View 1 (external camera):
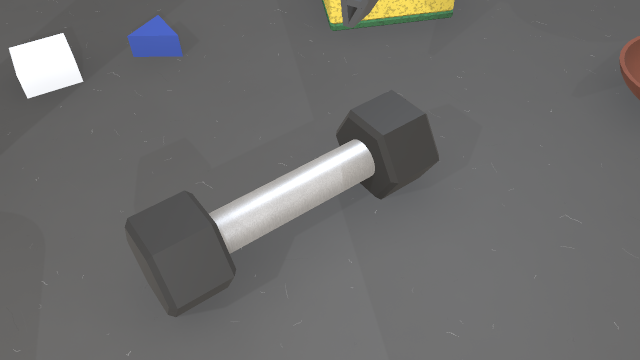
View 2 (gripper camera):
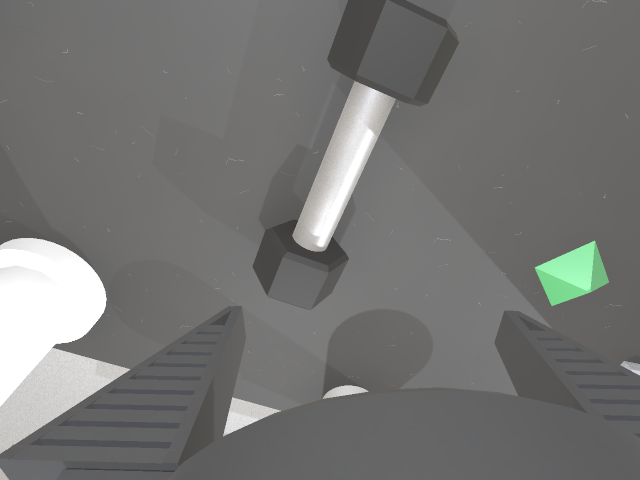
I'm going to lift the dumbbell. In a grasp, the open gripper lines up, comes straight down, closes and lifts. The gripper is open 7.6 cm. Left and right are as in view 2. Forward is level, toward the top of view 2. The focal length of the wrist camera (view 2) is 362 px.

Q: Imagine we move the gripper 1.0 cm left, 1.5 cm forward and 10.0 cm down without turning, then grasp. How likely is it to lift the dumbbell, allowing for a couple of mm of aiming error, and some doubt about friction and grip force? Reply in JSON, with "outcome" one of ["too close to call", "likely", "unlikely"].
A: {"outcome": "unlikely"}

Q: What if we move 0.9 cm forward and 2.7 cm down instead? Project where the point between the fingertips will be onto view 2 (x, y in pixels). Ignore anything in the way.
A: [364, 253]

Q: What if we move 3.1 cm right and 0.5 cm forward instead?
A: [477, 312]
